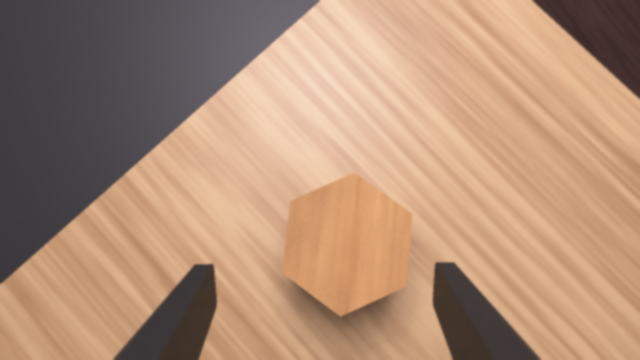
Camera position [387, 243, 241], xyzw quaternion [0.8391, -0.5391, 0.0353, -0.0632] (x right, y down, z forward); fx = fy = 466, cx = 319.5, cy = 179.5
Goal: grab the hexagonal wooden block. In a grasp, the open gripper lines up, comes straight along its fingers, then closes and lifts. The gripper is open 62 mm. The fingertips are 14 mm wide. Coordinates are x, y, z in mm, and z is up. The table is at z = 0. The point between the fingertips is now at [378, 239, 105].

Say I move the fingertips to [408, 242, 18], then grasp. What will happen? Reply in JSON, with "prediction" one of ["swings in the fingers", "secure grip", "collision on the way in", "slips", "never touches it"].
{"prediction": "secure grip"}
